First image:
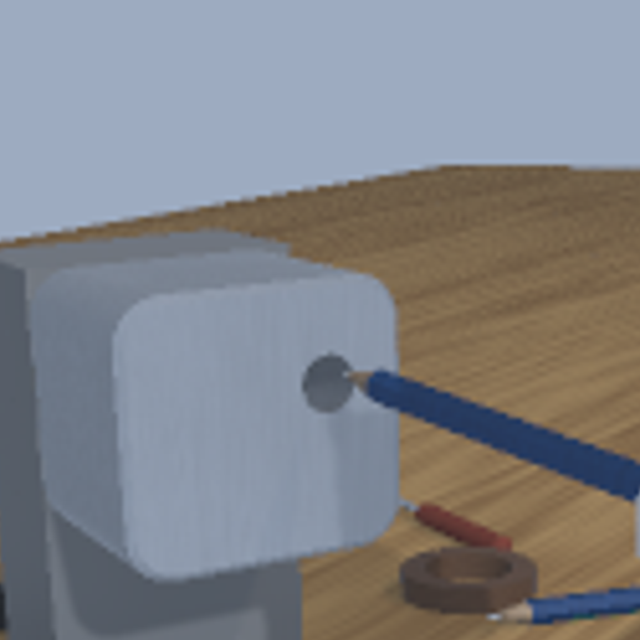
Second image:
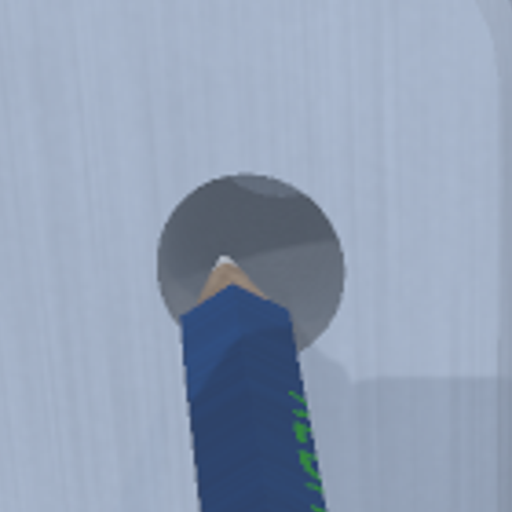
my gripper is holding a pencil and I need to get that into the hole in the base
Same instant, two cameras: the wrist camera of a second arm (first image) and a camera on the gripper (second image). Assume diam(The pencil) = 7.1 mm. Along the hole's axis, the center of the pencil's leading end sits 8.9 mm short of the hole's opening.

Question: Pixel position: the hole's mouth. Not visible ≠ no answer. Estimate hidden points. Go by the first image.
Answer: [328, 383]
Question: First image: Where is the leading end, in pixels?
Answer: [345, 373]
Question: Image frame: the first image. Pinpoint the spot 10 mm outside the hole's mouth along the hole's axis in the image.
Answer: [351, 392]
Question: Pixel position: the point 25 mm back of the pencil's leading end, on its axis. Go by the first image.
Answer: [422, 402]
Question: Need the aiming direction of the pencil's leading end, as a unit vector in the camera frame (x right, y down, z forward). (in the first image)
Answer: [-0.55, -0.31, 0.77]
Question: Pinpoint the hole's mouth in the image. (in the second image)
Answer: [250, 271]
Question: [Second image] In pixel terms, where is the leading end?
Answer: [224, 261]
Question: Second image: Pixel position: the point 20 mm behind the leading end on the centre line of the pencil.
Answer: [247, 415]
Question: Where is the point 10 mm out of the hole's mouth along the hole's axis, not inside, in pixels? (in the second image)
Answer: [240, 328]
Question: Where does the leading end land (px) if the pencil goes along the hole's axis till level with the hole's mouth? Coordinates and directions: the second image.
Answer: [234, 211]
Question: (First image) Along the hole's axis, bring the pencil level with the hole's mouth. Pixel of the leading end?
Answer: [324, 366]
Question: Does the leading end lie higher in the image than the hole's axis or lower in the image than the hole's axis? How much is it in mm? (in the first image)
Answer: 3.1 mm higher
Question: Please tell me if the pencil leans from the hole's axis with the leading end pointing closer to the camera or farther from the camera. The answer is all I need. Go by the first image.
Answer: Closer
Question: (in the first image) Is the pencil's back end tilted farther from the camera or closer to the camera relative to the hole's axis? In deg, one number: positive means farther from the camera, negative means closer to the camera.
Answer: 8
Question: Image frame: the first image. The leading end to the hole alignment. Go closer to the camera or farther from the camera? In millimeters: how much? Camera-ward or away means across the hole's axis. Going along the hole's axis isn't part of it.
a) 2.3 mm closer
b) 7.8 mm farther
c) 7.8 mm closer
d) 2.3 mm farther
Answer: d
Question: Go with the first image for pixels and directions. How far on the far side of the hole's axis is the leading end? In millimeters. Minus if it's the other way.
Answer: -2.3
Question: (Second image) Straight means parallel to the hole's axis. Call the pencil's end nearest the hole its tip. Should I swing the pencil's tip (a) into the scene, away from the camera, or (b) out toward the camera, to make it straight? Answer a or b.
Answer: a
